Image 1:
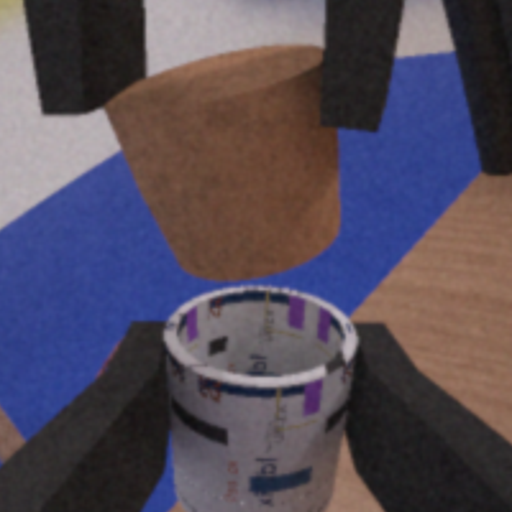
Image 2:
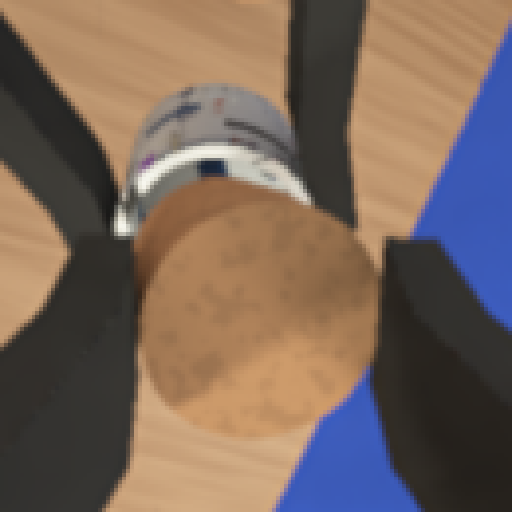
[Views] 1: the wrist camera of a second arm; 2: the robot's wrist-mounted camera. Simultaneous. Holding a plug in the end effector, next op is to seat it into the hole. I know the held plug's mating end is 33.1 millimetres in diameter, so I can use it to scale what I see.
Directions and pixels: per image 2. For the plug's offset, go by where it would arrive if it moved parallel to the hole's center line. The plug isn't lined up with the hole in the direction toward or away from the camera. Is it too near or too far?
Too near

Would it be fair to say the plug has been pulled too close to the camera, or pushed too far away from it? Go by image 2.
pulled

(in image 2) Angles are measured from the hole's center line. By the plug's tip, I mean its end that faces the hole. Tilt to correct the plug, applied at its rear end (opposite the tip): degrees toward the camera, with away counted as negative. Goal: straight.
-8.1°

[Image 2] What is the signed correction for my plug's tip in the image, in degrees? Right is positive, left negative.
12.7°
